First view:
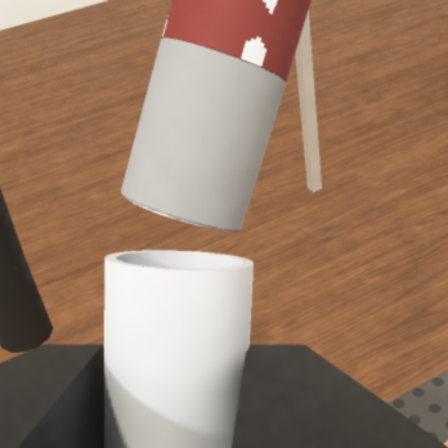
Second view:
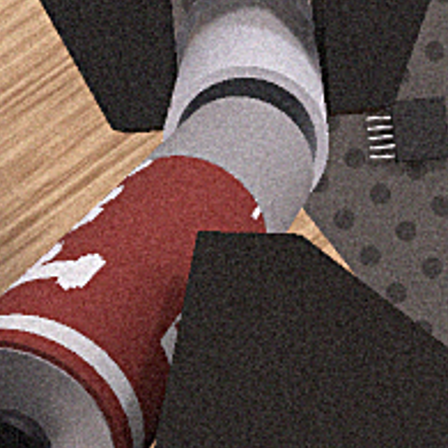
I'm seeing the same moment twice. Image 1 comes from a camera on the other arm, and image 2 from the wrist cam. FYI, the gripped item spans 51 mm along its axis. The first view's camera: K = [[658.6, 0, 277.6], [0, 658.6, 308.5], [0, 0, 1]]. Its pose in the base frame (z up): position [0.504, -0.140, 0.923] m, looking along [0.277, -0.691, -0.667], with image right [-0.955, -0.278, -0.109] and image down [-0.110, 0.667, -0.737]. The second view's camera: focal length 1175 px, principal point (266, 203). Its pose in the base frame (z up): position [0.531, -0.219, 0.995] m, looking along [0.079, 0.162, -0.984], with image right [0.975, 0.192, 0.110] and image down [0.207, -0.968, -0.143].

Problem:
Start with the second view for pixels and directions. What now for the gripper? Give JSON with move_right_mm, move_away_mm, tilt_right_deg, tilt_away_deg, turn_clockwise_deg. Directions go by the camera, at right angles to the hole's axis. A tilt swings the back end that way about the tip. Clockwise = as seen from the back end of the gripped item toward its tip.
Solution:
{"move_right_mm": 0.0, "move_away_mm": 0.0, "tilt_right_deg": 15, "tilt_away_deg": -1, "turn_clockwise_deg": 0}
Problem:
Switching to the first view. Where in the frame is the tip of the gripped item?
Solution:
(181, 213)
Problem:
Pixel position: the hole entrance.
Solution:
(180, 259)
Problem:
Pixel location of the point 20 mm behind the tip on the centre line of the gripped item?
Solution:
(231, 37)
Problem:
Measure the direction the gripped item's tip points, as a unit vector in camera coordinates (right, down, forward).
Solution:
[-0.31, 0.93, 0.22]
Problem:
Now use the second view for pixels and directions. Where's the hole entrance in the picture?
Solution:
(245, 145)
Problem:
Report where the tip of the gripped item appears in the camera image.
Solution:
(244, 164)
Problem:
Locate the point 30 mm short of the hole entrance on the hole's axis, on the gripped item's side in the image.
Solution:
(236, 275)
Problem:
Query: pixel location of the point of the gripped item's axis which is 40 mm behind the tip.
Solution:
(82, 361)
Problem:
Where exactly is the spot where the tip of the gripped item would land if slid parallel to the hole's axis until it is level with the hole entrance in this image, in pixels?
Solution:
(245, 145)
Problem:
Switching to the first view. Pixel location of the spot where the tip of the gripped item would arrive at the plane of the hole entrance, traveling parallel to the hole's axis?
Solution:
(180, 259)
